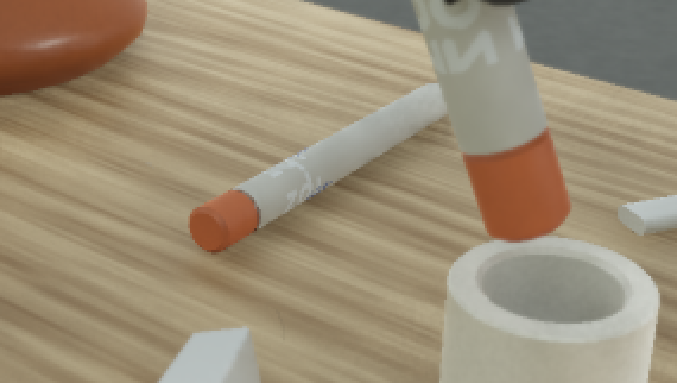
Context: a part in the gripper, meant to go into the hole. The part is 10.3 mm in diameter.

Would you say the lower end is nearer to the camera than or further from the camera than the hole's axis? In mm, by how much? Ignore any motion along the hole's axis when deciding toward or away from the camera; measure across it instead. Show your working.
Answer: Lower end at (530, 224), hole at (554, 282)
Gap along the axis ≈ 9.0 mm
Pushed straight in, it lands at (523, 293)
Its miss has a component of 13.8 px nearer to the camera
Scale that way ≈ 4.03 px/mm
Offset = 13.8 / 4.03 = 3.4 mm
So: nearer, 3.4 mm
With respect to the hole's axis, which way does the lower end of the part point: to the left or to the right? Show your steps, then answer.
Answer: Lower end at (530, 224)
20 mm back along its center line: (482, 65)
If it were straight, that would be at (547, 60)
The difference has a component of 65.0 px to the left
At about 9.12 px/mm, that's 65.0 / 9.12 = 7.1 mm
Its top leans asin(7.1 / 20) = 21° that way, so its lower end points to the right
So: right
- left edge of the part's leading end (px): (496, 232)
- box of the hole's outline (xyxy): [482, 249, 625, 320]
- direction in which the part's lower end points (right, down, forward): [0.27, 0.90, 0.34]
